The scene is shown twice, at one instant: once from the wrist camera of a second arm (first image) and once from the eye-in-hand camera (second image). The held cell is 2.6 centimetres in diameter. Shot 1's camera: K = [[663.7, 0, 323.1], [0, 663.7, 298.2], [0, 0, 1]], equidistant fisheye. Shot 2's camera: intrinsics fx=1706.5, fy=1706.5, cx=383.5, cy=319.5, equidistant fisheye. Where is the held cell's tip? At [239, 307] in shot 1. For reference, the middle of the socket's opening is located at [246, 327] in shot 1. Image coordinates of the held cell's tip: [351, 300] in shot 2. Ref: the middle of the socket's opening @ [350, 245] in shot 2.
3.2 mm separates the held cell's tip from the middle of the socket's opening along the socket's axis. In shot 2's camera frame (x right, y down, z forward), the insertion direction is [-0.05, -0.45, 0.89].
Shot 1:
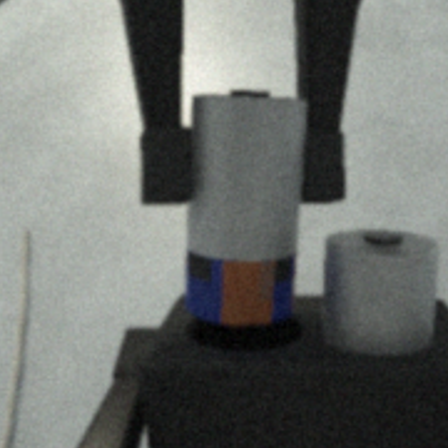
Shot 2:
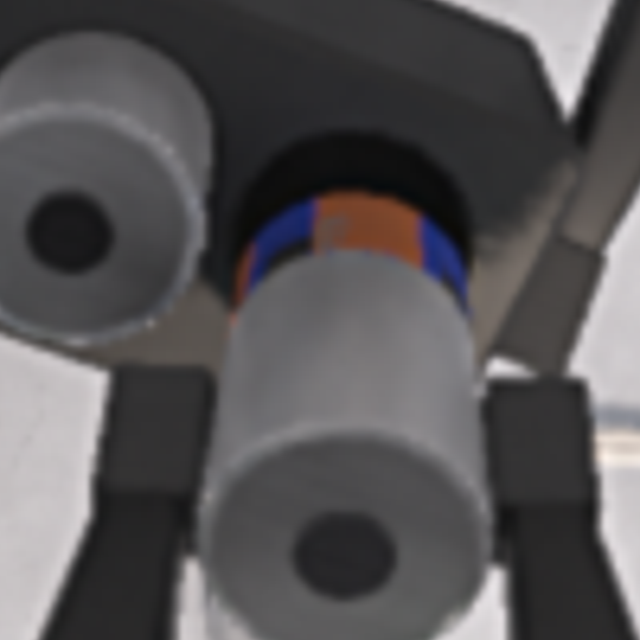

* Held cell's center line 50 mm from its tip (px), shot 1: [249, 95]
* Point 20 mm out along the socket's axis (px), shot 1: [245, 244]
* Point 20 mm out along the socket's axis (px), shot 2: [357, 326]
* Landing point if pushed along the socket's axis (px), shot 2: [350, 287]
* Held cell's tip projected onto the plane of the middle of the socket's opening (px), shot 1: [239, 320]
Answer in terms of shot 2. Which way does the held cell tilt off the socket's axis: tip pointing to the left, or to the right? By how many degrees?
Right, 2.6°
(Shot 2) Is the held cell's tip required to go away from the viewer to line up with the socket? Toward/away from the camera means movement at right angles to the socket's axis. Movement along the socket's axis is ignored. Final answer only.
No
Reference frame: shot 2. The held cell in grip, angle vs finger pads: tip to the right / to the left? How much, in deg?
0.0°
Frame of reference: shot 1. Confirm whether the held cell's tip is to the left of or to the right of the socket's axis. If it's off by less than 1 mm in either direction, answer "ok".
Left
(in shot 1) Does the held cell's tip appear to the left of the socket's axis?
Yes
